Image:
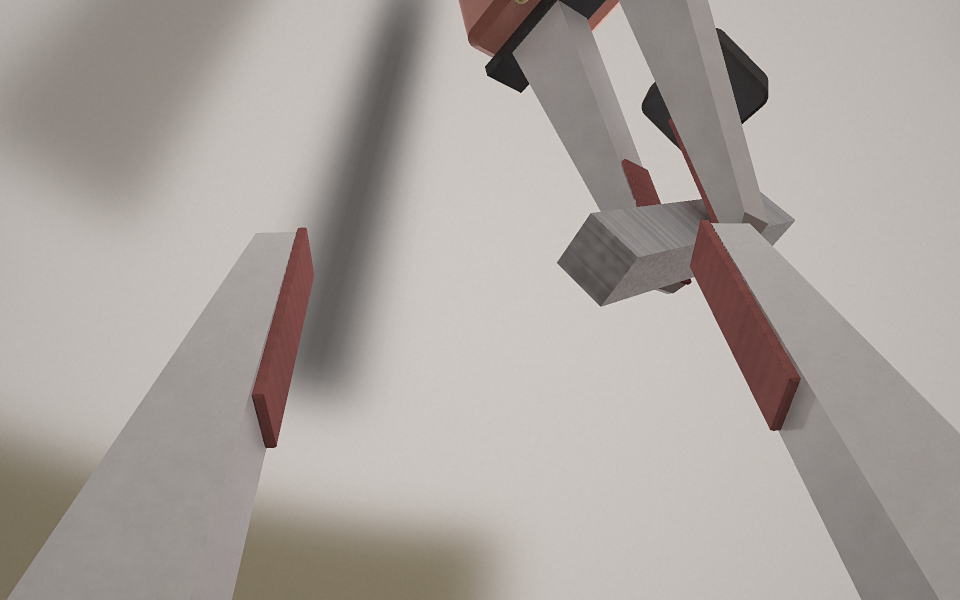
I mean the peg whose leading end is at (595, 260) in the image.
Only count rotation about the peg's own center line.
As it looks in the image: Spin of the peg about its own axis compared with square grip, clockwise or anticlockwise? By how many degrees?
anticlockwise, 15°
